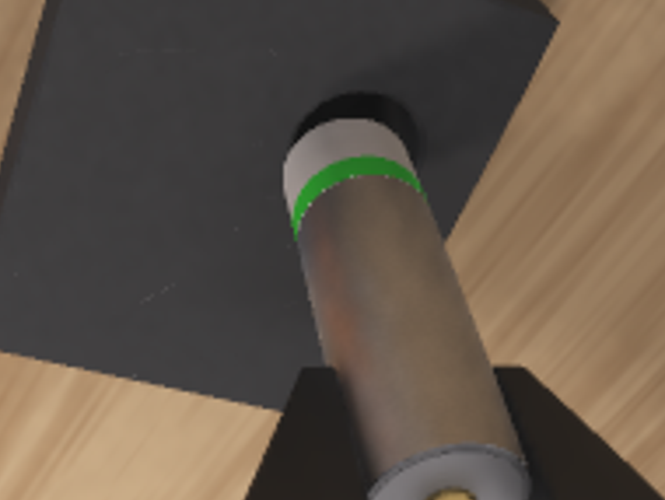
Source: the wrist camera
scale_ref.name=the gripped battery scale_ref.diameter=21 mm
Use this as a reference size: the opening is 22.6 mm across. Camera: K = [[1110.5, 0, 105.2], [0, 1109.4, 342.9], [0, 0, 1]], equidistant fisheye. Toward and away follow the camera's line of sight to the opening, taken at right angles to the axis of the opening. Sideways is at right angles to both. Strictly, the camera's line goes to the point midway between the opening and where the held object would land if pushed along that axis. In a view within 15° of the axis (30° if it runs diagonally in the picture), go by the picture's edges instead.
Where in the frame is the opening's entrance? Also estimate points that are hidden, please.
[357, 153]
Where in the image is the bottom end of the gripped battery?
[345, 172]
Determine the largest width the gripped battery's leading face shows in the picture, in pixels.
127
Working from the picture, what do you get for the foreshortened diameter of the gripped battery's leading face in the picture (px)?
105
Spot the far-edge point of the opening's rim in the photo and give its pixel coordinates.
[376, 204]
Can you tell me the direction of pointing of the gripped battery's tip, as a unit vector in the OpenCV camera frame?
[-0.01, -0.67, 0.74]
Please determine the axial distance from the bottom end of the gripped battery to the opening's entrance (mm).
9.6
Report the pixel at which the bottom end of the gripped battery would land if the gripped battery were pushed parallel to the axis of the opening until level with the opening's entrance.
[335, 143]
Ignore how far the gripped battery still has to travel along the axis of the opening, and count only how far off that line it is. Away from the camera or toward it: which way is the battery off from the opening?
toward
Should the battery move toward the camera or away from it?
away
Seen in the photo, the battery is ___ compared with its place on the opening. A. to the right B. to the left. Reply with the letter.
B
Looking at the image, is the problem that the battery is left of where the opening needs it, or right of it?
It's left of it.
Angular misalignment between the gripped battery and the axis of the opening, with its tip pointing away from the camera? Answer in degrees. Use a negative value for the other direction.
-3
